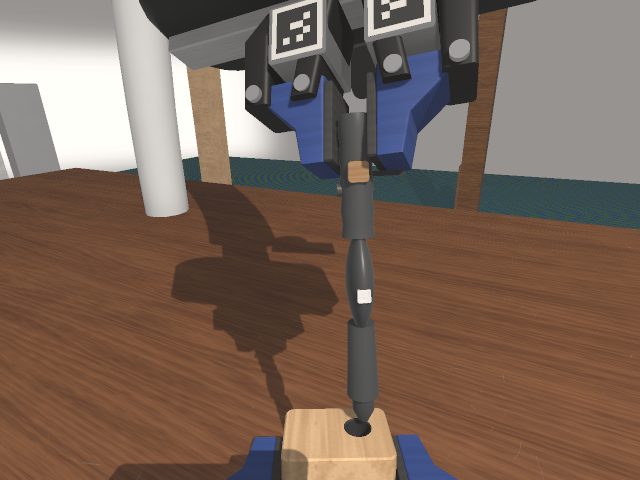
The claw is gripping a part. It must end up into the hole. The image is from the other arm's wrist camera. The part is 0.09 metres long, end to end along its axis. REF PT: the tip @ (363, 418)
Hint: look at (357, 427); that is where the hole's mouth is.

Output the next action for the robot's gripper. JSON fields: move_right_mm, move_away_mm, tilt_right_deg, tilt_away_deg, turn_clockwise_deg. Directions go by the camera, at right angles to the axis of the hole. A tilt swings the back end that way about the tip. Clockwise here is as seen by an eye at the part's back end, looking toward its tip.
{"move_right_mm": -1.8, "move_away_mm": -2.1, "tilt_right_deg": 3, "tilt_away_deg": -1, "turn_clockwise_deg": 0}
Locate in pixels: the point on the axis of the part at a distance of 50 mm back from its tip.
(358, 259)
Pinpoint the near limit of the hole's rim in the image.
(357, 436)
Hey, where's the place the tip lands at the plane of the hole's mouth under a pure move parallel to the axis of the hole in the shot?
(363, 423)
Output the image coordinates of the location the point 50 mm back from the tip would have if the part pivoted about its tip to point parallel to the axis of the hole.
(366, 260)
